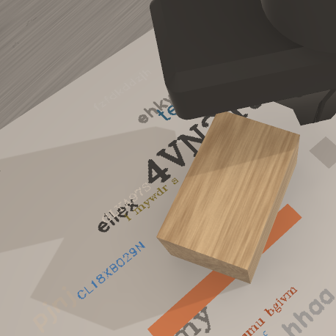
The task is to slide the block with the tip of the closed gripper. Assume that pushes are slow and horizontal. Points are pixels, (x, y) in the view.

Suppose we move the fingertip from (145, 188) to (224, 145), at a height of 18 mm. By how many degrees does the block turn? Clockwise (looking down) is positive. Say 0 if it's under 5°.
24
